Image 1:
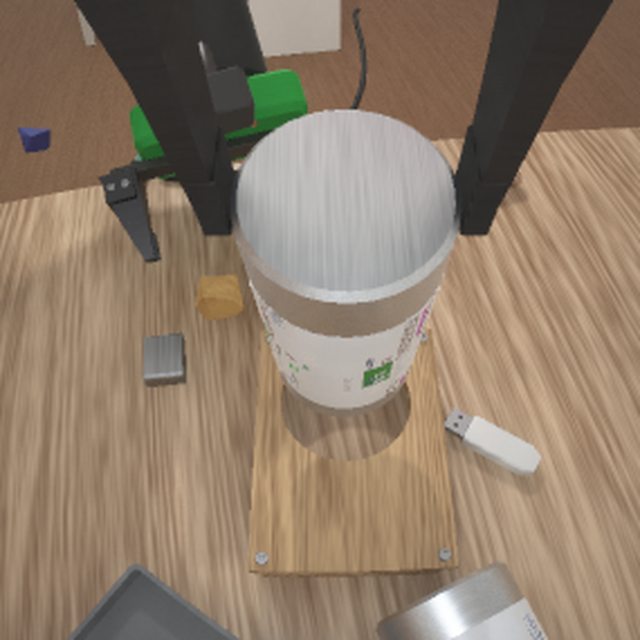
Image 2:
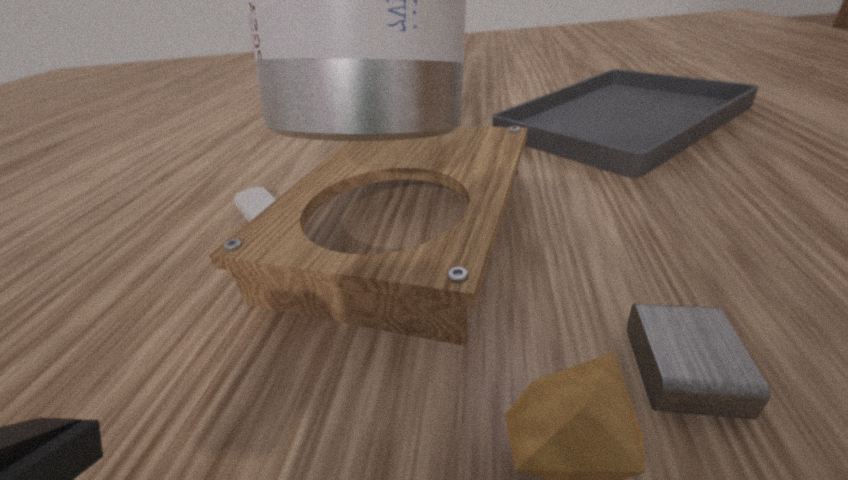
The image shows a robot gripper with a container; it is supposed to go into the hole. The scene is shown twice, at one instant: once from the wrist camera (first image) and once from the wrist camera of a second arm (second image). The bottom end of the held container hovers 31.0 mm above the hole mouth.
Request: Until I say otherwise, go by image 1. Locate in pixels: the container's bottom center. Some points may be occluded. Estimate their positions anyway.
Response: (344, 352)

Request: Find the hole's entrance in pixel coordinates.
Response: (345, 400)

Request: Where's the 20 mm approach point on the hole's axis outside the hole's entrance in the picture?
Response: (347, 379)

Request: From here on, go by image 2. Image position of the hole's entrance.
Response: (384, 203)

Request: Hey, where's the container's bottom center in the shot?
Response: (365, 128)

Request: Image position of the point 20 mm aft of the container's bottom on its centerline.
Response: (362, 56)

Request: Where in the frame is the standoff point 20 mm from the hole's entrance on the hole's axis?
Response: (375, 152)

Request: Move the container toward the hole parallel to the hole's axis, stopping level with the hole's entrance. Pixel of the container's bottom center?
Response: (381, 214)

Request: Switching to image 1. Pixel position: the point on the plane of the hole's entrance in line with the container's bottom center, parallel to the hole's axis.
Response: (341, 387)

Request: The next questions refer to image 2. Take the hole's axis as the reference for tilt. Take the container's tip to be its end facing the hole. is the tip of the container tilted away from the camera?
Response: no

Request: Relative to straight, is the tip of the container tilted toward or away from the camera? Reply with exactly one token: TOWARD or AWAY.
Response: TOWARD

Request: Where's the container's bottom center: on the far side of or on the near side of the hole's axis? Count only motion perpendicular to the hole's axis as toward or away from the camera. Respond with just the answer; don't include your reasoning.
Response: Near side

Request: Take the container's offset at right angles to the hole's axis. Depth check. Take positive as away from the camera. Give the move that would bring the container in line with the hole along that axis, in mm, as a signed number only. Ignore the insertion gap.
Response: +6.9

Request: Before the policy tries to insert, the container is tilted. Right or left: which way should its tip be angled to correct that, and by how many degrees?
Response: Right, 8 degrees

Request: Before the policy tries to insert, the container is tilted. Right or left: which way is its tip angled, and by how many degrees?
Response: Left, 8 degrees
